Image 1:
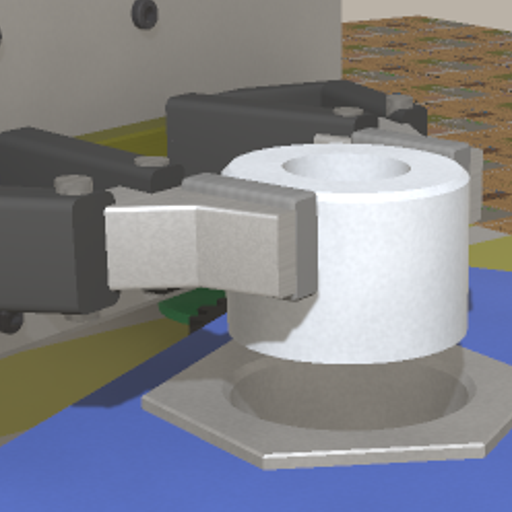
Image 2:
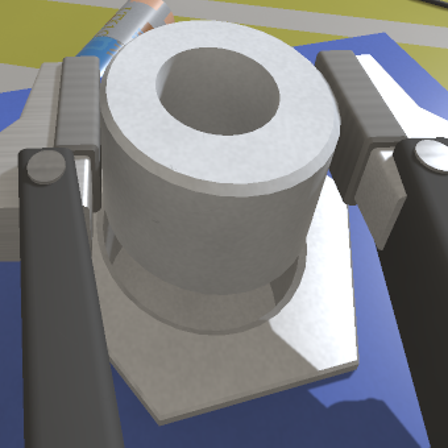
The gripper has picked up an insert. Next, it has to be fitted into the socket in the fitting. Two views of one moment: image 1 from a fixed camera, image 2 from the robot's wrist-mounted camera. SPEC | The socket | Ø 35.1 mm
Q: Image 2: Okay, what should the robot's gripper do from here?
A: It's lined up and straight, so guide it straight in.
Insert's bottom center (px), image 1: [348, 326]
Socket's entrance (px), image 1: [350, 386]
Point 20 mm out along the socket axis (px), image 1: [349, 256]
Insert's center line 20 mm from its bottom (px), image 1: [347, 192]
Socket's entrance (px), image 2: [199, 219]
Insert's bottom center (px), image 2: [203, 187]
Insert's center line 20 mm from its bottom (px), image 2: [214, 104]
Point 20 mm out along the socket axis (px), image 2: [208, 145]
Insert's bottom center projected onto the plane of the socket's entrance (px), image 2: [199, 220]
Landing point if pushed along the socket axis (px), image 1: [349, 386]
